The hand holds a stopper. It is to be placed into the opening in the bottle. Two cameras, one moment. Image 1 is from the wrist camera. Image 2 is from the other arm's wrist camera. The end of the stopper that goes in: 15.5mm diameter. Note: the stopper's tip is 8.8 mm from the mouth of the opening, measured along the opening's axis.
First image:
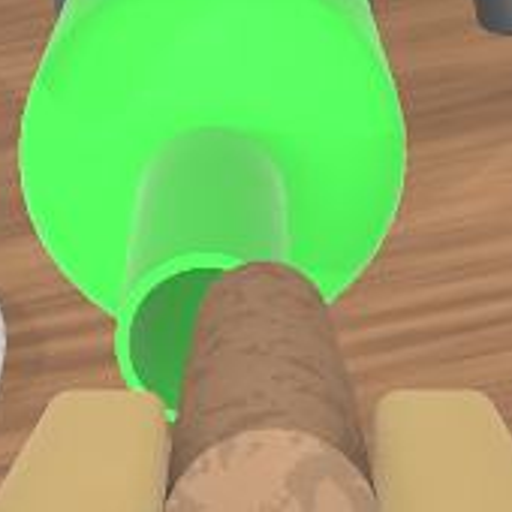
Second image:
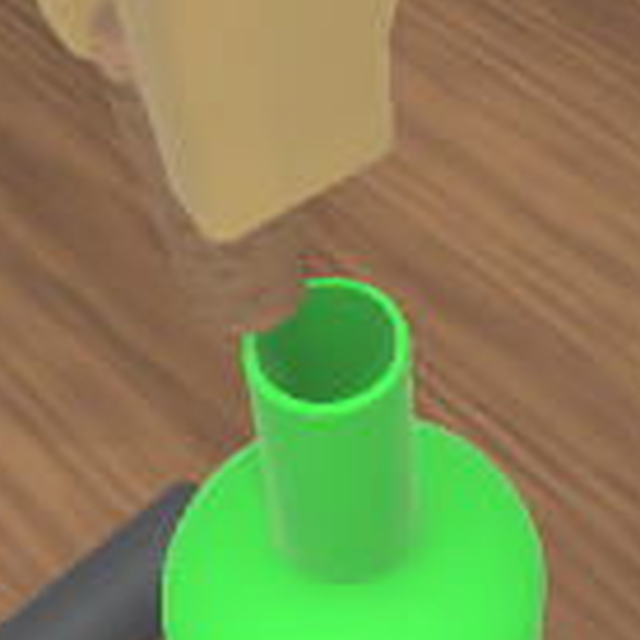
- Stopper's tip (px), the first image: (262, 327)
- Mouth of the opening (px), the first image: (205, 342)
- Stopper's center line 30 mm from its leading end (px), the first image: (269, 474)
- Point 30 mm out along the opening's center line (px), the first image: (199, 499)
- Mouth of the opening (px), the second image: (326, 342)
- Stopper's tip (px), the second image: (248, 283)
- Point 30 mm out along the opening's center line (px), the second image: (305, 168)
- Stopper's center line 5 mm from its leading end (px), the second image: (241, 256)
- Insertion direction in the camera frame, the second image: [-0.02, 0.62, 0.78]
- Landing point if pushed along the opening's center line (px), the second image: (256, 330)
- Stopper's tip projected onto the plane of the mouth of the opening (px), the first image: (261, 289)

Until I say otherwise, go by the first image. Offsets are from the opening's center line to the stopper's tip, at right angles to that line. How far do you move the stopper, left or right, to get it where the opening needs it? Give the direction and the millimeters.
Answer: 6 mm left

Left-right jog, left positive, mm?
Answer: 6 mm

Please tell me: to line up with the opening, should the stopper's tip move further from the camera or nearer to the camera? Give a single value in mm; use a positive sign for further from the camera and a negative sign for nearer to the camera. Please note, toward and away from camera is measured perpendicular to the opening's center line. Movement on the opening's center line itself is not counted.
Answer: 6

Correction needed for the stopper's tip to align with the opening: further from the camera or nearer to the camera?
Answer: Further

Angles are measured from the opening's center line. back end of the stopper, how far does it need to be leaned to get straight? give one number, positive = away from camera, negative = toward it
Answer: +3°

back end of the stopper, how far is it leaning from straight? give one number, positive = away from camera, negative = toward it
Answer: -3°
